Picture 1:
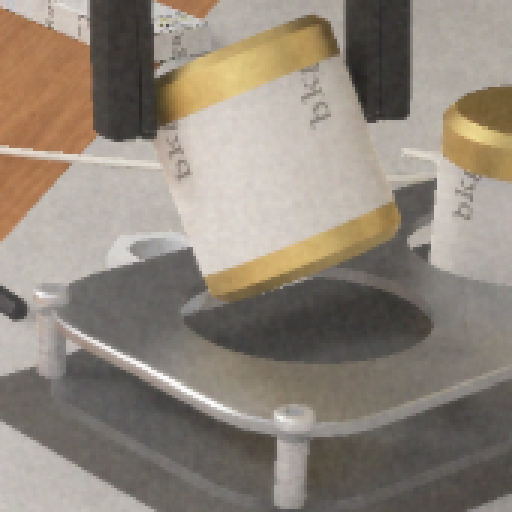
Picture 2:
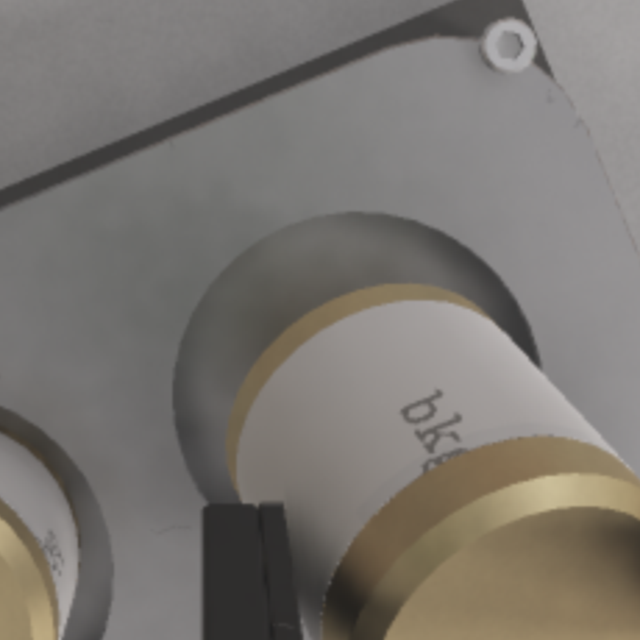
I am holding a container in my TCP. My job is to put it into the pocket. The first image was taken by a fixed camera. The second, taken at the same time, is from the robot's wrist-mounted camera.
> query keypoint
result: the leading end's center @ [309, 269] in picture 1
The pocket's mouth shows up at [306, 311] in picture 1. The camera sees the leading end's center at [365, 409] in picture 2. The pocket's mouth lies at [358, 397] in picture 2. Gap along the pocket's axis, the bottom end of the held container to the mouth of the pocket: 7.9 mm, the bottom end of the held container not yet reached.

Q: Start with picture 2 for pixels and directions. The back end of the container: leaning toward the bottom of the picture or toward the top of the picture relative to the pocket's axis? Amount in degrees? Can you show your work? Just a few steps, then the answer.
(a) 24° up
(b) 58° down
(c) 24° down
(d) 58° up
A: Leading end at [365, 409]
30 mm back along its center line: [484, 579]
If it were straight, that would be at [403, 463]
The difference has a component of 125.9 px toward the bottom of the picture
At about 10.36 px/mm, that's 125.9 / 10.36 = 12.2 mm
Its back end leans asin(12.2 / 30) = 24° that way, so its leading end points toward the top of the picture
=> c
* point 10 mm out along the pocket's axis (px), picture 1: [310, 257]
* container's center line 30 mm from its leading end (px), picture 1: [247, 102]
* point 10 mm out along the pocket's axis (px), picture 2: [368, 411]
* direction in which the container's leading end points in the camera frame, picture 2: [-0.28, -0.42, 0.86]
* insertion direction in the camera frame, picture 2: [0.00, -0.02, 1.00]
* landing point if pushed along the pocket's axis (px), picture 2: [357, 397]
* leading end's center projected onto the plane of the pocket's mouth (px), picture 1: [306, 311]
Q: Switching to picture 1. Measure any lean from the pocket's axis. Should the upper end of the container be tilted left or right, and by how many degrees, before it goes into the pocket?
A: Right, 24 degrees
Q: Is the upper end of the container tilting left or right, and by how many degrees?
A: Left, 24 degrees
